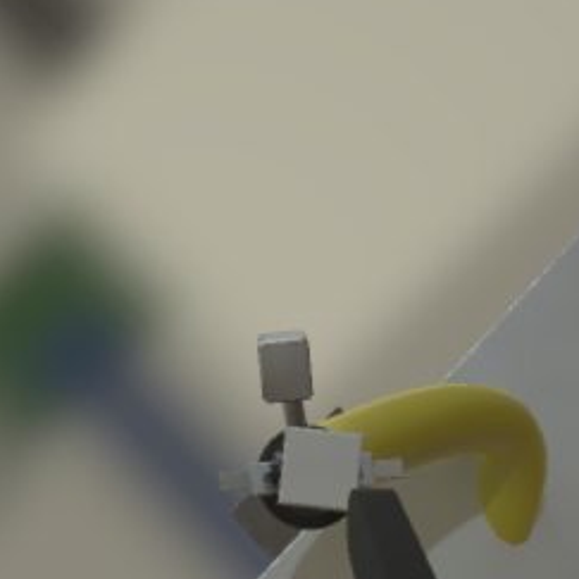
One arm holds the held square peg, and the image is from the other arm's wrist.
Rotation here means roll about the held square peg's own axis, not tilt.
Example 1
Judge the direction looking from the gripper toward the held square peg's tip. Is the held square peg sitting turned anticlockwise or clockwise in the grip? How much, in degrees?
anticlockwise, 11 degrees
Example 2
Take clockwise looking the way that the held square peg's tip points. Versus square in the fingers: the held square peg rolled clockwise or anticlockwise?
anticlockwise
